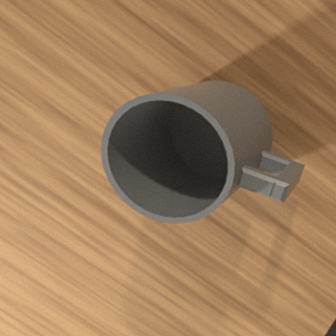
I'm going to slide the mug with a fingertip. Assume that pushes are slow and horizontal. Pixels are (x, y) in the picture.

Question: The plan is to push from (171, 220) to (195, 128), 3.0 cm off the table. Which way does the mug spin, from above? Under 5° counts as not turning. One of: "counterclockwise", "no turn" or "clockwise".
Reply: clockwise

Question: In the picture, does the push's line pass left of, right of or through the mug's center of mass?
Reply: Left of it

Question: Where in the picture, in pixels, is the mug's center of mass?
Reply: (210, 146)

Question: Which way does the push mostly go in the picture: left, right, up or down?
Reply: up
